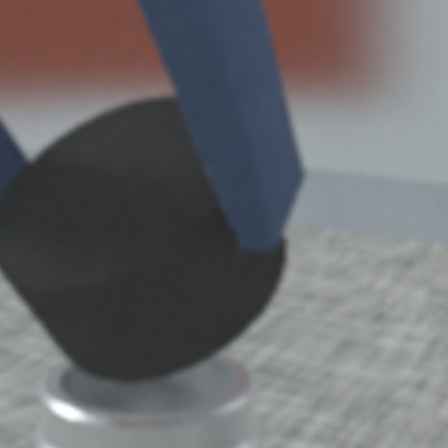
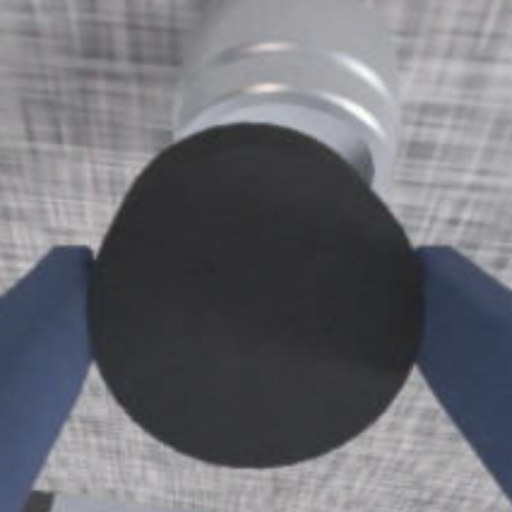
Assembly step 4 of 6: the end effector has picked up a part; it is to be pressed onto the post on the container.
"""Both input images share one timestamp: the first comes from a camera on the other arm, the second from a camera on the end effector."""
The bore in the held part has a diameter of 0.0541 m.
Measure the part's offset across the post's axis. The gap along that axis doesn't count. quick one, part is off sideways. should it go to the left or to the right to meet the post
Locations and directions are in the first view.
to the left
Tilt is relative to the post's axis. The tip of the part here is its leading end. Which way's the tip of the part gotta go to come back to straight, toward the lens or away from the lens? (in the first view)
Toward
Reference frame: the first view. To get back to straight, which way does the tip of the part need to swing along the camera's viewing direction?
Toward the camera
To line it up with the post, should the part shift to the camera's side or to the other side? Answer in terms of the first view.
the other side
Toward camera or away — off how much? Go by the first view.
3.0 mm toward the camera.
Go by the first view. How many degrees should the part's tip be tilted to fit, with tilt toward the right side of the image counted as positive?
-22.5°
